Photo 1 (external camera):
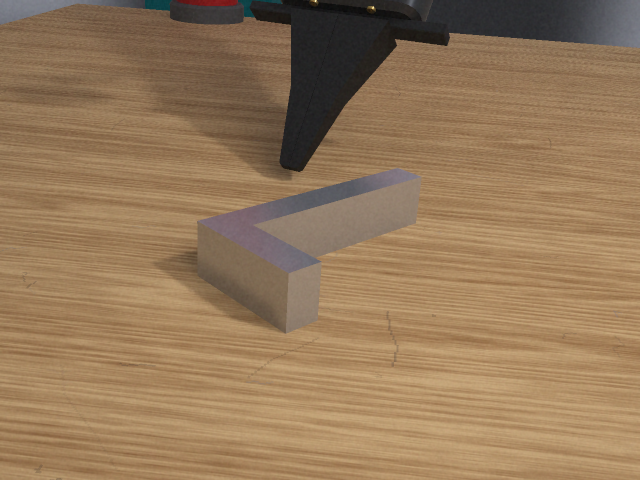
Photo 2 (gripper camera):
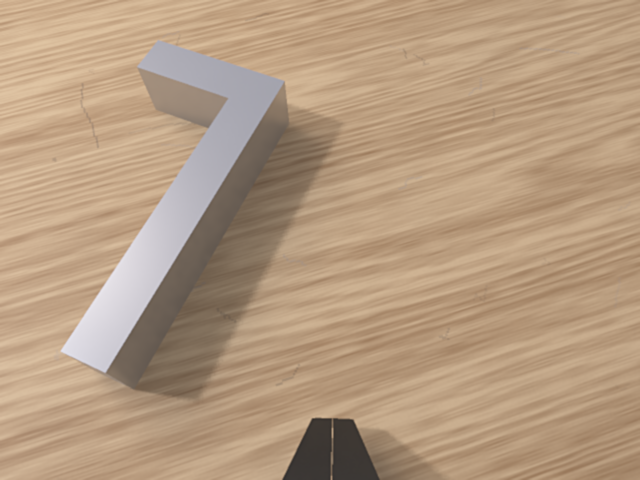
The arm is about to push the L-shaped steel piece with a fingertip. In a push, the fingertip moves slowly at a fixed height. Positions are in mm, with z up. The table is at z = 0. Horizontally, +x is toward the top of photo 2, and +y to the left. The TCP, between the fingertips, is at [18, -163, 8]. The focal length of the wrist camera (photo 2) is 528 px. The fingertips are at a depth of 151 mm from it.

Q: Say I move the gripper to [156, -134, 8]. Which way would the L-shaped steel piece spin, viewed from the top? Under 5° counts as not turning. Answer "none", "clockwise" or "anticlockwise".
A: anticlockwise
